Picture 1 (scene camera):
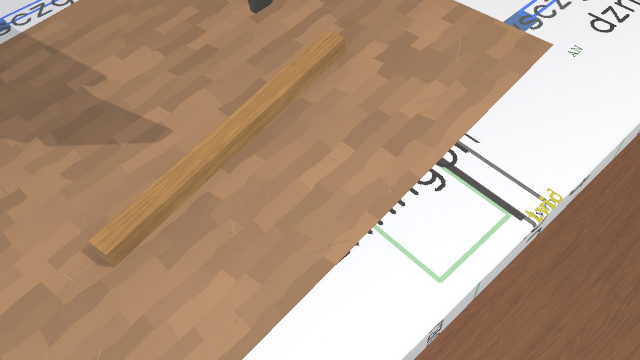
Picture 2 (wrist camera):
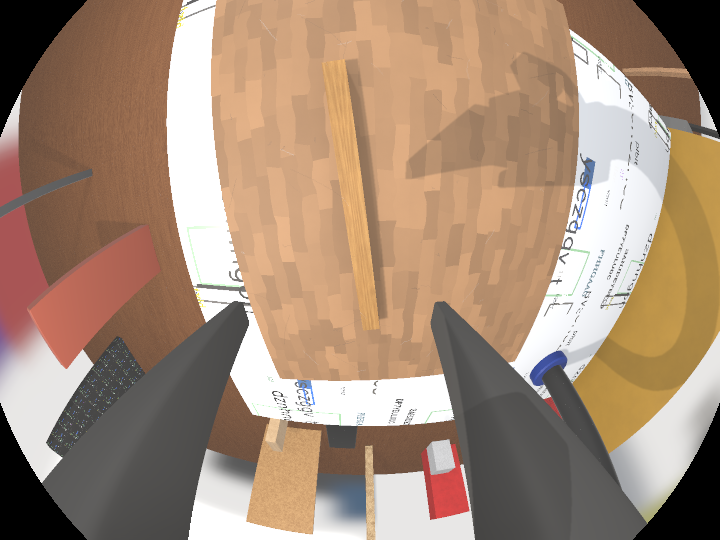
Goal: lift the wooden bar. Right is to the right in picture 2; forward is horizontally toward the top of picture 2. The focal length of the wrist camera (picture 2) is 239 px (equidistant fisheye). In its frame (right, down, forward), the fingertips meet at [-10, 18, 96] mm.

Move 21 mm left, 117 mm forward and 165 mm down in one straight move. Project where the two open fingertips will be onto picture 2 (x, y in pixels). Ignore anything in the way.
[285, 103] and [369, 97]

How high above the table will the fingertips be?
-22 mm

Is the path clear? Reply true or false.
false

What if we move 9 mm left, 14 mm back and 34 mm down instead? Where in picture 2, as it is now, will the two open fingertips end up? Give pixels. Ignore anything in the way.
[259, 294] and [398, 294]

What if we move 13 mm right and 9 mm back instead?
[277, 329] and [456, 327]

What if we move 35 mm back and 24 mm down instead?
[275, 334] and [412, 334]

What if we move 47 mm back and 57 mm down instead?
[291, 314] and [401, 313]

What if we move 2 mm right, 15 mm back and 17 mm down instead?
[267, 314] and [422, 314]

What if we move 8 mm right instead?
[263, 313] and [450, 312]

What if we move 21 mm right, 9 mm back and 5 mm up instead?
[290, 338] and [474, 333]

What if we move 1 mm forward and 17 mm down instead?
[258, 288] and [423, 288]
